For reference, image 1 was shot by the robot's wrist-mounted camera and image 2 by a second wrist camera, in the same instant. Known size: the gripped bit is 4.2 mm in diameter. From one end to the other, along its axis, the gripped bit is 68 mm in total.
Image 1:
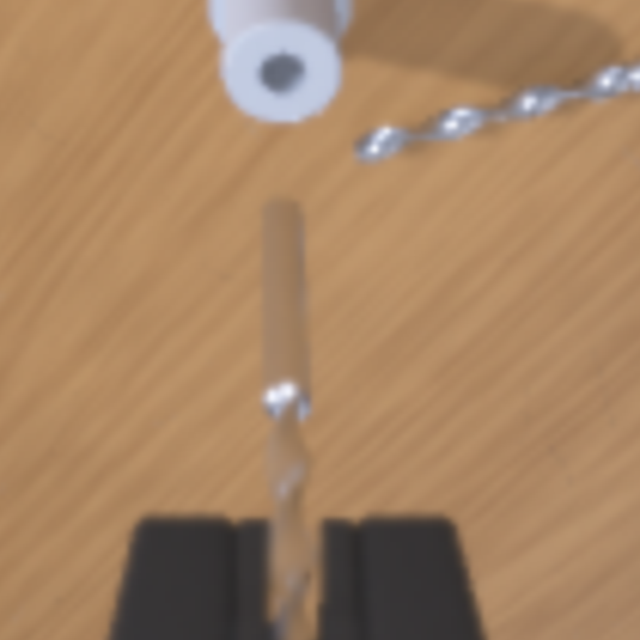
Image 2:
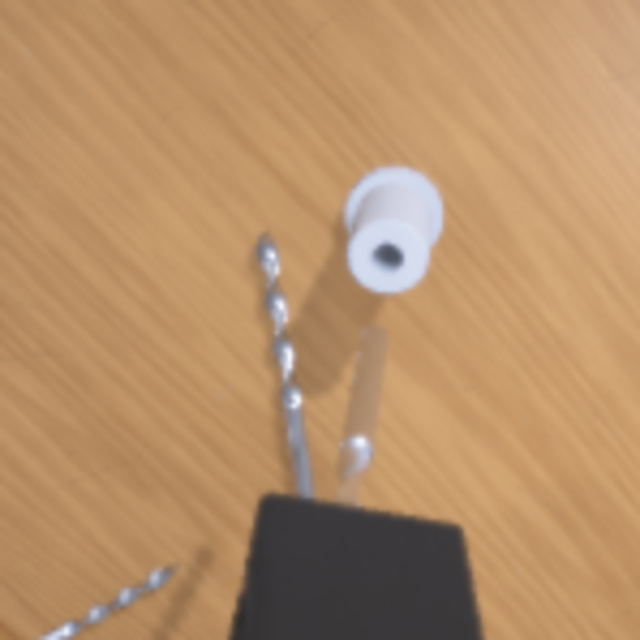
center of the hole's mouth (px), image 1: (282, 73)
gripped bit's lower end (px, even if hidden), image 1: (282, 211)
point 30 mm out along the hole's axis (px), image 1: (288, 216)
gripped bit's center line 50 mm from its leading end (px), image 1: (292, 570)
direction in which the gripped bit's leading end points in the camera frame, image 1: [-0.01, -0.75, 0.66]
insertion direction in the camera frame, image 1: [-0.01, -0.75, 0.66]
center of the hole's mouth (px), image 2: (387, 258)
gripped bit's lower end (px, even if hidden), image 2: (375, 336)
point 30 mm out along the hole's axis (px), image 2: (373, 342)
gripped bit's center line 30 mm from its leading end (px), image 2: (356, 450)
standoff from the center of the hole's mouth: 29.1 mm
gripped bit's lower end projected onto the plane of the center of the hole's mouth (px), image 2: (388, 255)
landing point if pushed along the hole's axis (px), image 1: (277, 74)
